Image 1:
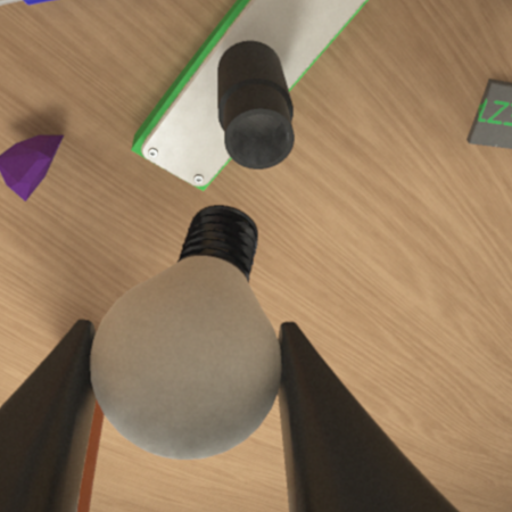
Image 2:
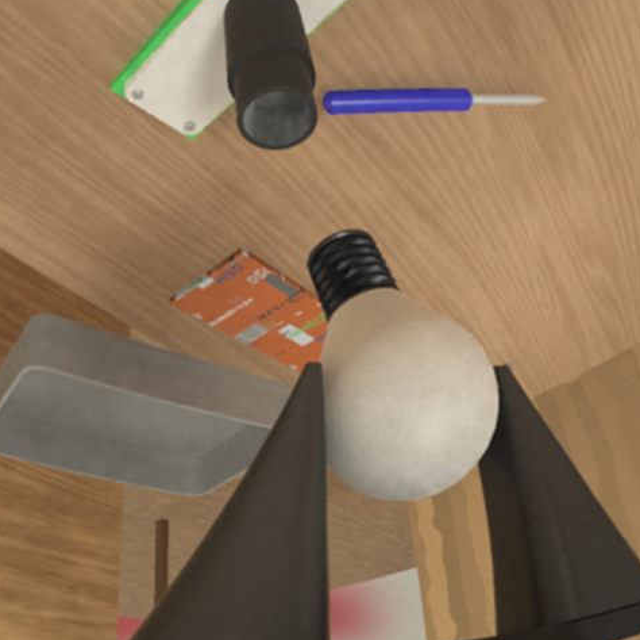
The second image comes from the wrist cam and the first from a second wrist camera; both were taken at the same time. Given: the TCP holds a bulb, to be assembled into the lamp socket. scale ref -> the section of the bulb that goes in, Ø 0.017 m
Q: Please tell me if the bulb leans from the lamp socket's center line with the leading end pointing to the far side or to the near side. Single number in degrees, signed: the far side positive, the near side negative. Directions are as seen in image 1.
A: -3

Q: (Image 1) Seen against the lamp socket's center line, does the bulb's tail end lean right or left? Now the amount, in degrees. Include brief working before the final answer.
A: Leading end at (225, 229)
50 mm back along its center line: (170, 418)
If it were straight, that would be at (228, 416)
The difference has a component of 59.9 px left
At about 5.65 px/mm, that's 59.9 / 5.65 = 10.6 mm
Its tail end leans asin(10.6 / 50) = 12° that way, so its leading end points right
Answer: Left, 12 deg

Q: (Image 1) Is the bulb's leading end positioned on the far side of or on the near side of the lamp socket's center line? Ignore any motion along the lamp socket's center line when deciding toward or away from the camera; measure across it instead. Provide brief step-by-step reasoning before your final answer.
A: Image 1: leading end at (225, 229), lamp socket at (259, 140)
Image 2: leading end at (340, 253), lamp socket at (277, 119)
Let g be the gap along the axis, d the offset away from image 1's camera, and s the offset to the right in image 1
s ≈ -11.2 mm
In image 1 it looks 19.9 mm out along the axis: 0.52 g + 0.85 d + 0.06 s = 19.9
In image 2 it looks 30.9 mm out along the axis: 0.64 g - 0.76 d - 0.13 s = 30.9
Solving: g = 43.3 mm, d = -2.3 mm
Answer: Near side

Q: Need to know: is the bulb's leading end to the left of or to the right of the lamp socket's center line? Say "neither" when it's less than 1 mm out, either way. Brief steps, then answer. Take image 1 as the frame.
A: Leading end at (225, 229), lamp socket at (259, 140)
Gap along the axis ≈ 43.5 mm
Pushed straight in, it lands at (223, 136)
Its miss has a component of 36.0 px left
Scale that way ≈ 3.23 px/mm
Offset = 36.0 / 3.23 = 11.1 mm
Answer: Left
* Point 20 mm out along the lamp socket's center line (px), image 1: (264, 177)
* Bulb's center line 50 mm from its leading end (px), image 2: (424, 458)
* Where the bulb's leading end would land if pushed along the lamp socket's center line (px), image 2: (317, 126)

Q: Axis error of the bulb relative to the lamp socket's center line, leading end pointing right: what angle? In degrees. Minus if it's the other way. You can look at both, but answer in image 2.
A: -13

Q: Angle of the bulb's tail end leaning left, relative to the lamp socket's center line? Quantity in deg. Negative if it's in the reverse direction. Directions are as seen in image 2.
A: -13

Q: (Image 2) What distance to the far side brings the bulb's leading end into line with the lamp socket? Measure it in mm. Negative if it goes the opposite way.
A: -4.6
